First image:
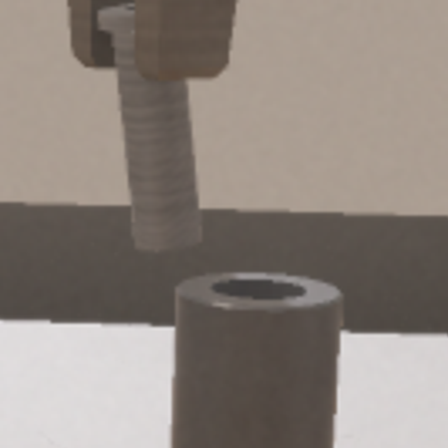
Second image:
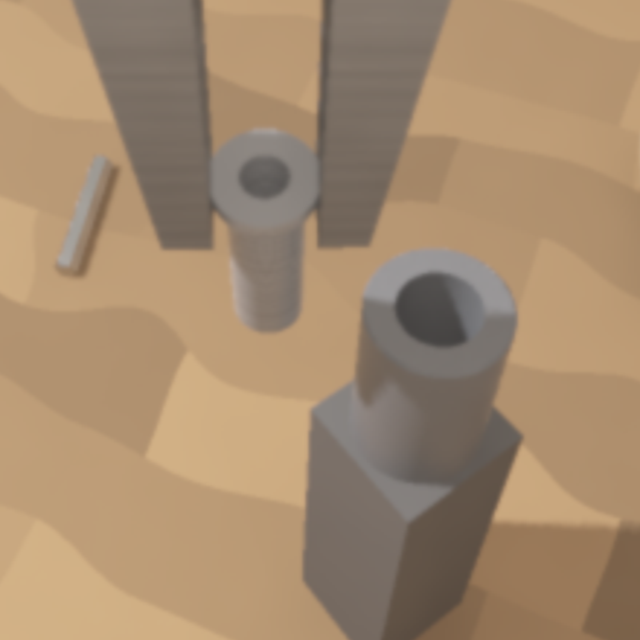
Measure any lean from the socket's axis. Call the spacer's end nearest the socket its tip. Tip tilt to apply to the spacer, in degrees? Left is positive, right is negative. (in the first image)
+7°
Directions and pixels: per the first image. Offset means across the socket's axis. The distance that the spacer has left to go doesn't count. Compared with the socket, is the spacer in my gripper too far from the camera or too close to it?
It's too far from the camera.
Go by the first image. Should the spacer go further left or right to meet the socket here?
right
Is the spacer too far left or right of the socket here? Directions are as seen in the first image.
left
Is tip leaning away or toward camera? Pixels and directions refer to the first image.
away
